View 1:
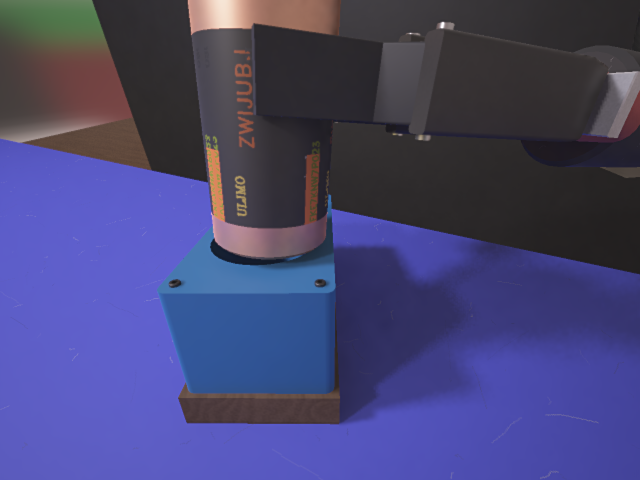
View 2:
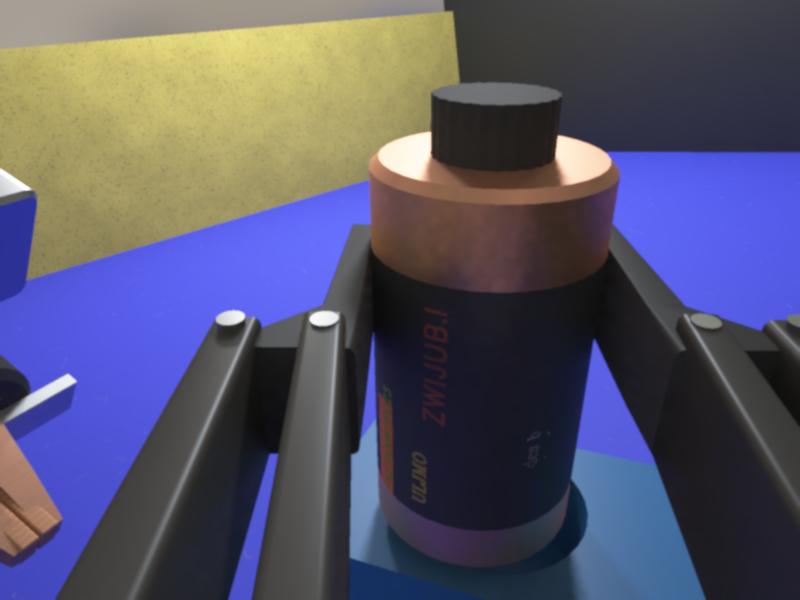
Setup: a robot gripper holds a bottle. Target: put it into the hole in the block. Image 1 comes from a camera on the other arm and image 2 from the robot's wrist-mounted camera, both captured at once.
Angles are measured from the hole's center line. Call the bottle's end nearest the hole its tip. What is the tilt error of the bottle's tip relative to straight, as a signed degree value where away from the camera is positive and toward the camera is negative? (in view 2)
+4°
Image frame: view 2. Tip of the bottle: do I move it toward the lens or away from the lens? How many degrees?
Toward the lens, 4°
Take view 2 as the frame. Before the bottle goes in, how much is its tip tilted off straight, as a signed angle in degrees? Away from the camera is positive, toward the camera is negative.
+4°
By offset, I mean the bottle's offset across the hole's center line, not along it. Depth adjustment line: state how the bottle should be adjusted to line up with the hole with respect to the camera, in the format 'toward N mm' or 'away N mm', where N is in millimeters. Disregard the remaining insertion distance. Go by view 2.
away 2.8 mm
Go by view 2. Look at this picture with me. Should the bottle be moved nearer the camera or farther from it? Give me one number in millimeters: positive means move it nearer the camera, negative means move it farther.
-2.8 mm
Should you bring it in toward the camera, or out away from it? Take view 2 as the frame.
Out away from it
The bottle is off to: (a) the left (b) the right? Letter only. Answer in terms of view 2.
a
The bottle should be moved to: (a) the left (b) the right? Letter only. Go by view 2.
b
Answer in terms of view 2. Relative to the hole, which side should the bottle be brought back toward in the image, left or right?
Right
